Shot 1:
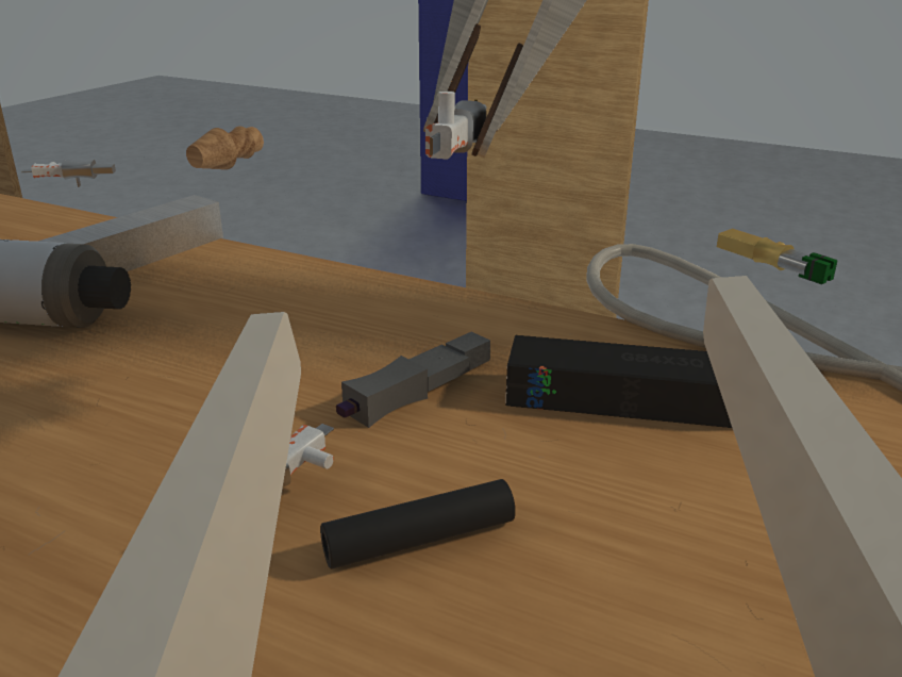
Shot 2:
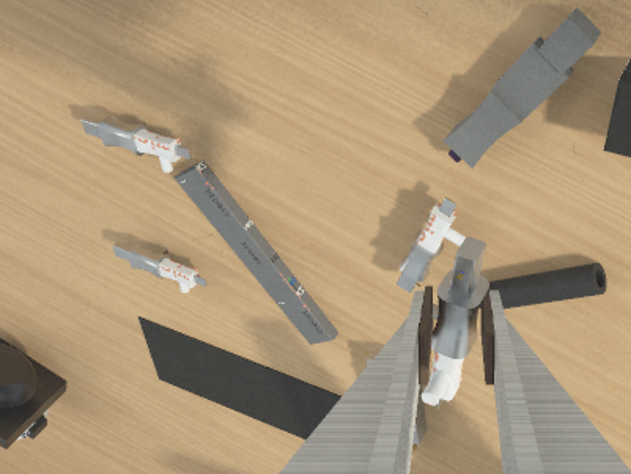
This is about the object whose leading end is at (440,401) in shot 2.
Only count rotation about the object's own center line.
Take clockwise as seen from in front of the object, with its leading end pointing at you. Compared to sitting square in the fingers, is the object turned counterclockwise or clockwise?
Counterclockwise
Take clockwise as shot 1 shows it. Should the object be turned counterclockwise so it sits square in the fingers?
No
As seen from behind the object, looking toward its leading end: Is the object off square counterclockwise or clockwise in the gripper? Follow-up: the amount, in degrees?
Clockwise, 21°
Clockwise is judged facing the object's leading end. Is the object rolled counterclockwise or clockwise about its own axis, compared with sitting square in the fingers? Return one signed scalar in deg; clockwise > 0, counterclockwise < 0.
-21
